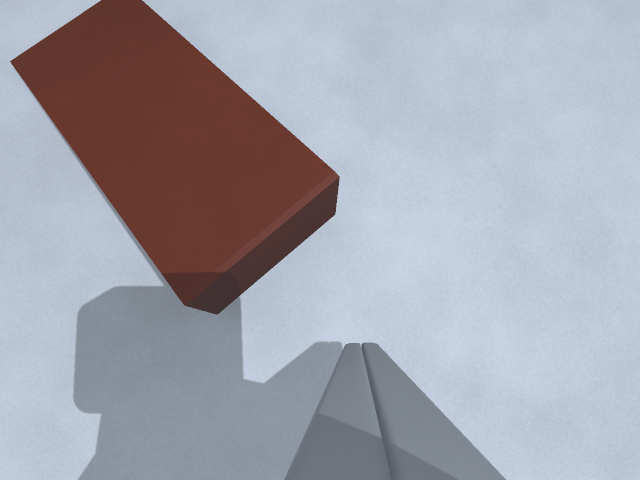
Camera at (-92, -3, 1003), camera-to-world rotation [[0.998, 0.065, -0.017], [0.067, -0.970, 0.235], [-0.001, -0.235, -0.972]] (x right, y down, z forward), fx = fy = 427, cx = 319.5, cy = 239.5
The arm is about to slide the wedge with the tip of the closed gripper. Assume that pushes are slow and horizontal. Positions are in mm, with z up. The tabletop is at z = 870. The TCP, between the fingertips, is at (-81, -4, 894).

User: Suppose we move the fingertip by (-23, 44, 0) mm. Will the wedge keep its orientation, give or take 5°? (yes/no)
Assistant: no
